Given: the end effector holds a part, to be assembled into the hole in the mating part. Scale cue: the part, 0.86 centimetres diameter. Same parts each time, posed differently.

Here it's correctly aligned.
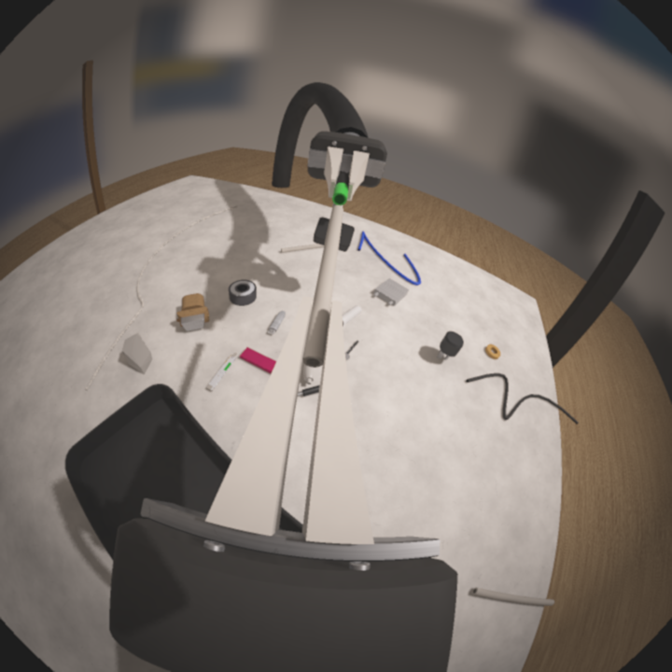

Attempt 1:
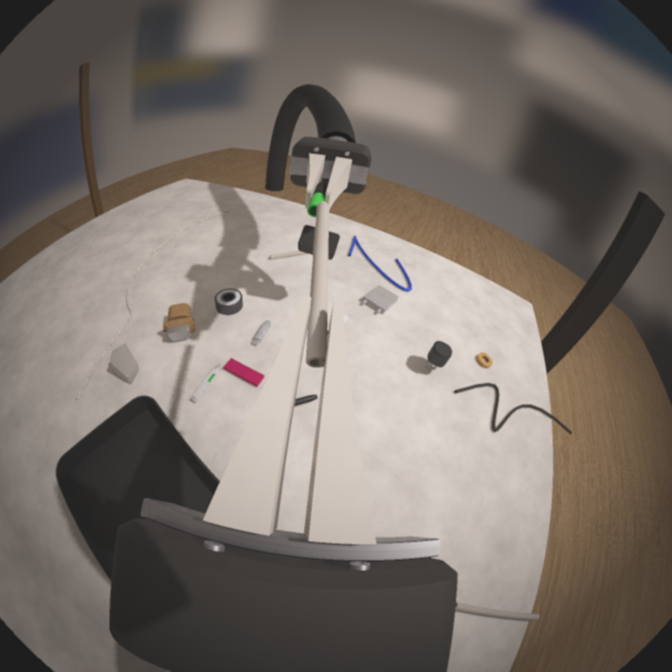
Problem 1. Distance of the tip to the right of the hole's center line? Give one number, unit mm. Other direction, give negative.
5.1
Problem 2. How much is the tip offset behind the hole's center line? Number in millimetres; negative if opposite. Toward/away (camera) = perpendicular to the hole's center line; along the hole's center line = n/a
-9.5
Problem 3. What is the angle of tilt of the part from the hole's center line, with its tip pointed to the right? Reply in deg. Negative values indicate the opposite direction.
-6
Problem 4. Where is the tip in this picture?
(322, 206)
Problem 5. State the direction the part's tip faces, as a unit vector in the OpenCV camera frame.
[-0.01, -0.80, 0.59]
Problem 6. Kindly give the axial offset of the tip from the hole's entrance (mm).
7.2
